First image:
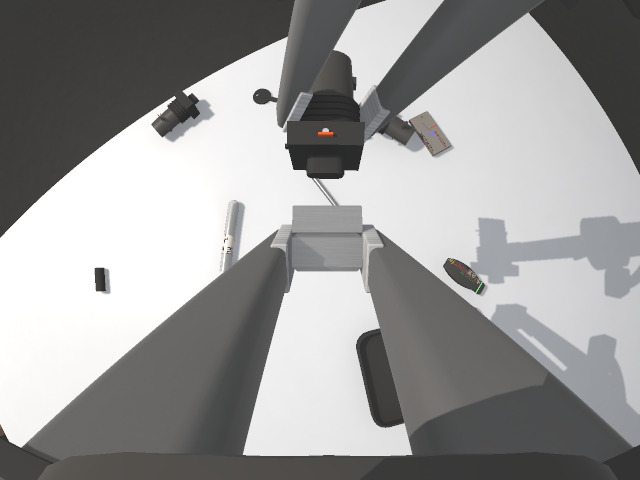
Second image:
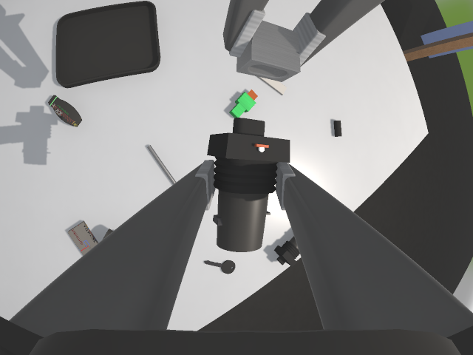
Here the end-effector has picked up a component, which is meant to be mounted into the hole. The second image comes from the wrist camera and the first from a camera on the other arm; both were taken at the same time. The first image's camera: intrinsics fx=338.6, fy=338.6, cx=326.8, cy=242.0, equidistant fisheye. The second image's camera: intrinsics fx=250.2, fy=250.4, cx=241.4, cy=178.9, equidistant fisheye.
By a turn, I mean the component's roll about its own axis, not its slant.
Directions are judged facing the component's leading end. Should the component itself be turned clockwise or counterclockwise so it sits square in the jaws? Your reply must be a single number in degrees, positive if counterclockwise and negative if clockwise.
-25

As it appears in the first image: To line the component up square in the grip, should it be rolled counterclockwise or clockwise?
clockwise

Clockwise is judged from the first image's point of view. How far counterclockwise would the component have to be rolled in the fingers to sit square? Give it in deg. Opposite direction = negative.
-25

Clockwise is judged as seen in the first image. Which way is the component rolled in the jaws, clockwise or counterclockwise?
counterclockwise
